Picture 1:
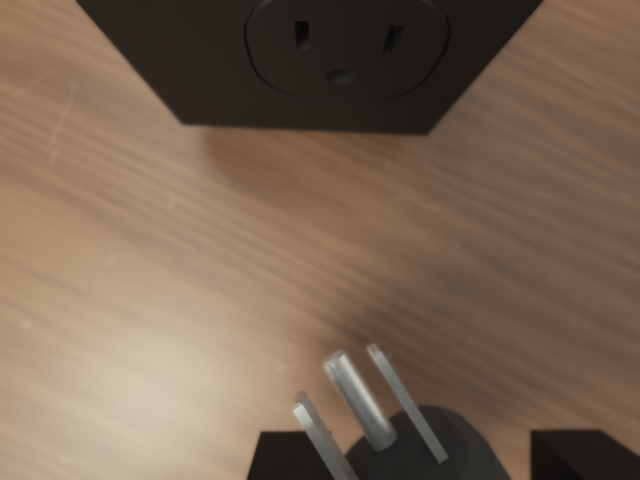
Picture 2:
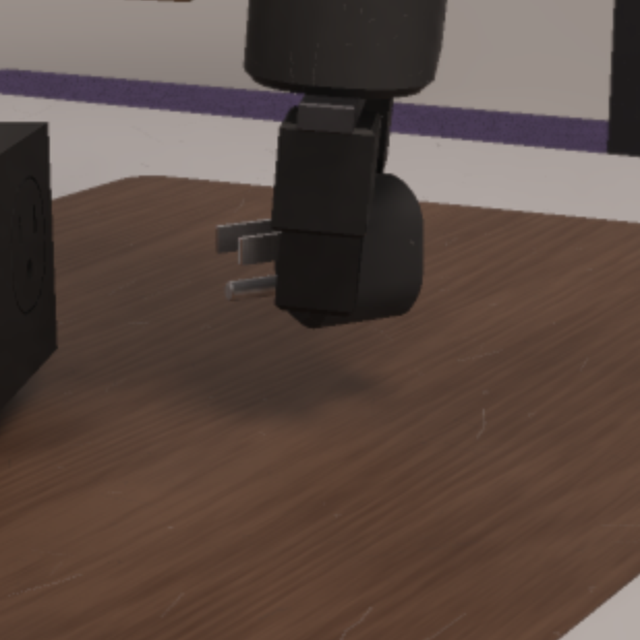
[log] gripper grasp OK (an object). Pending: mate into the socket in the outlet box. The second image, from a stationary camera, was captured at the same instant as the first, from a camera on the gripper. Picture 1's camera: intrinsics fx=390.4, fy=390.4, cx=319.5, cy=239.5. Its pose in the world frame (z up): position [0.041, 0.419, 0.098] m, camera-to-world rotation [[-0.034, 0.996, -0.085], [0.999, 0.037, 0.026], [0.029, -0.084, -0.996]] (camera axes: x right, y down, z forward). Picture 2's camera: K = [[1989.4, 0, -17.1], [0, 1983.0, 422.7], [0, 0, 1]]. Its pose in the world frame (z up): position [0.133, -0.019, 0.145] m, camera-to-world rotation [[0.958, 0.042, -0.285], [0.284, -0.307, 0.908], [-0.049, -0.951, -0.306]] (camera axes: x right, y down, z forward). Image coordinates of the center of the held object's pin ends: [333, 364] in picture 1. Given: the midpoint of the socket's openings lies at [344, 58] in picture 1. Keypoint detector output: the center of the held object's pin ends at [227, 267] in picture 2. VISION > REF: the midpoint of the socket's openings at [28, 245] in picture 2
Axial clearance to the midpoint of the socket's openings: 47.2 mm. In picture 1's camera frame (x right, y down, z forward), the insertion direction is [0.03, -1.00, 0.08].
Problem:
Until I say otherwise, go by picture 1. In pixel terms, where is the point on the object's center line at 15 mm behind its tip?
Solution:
[386, 449]

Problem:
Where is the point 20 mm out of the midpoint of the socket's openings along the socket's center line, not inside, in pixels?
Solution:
[340, 185]

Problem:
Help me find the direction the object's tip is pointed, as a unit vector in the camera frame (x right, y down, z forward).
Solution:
[-0.54, -0.84, 0.07]

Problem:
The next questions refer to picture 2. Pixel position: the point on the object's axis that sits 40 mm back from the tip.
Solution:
[383, 245]

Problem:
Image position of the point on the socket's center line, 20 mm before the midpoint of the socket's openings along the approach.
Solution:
[111, 246]

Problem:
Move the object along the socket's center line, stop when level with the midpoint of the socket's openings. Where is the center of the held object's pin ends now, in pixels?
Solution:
[29, 263]

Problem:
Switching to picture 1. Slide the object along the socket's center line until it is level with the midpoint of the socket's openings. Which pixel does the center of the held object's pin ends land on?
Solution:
[342, 72]

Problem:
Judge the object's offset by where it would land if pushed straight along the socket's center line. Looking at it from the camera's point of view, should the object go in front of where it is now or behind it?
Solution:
front

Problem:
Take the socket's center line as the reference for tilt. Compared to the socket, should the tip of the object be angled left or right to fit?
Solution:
Right.

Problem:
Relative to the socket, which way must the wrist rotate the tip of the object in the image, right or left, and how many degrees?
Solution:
Right, 34 degrees

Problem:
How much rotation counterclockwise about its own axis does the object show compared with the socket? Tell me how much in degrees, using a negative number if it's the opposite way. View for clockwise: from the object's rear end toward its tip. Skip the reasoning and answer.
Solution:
1

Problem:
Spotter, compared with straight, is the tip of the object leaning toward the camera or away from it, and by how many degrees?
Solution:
Toward the camera, 2°

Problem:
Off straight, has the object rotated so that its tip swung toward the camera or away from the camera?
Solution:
Toward the camera
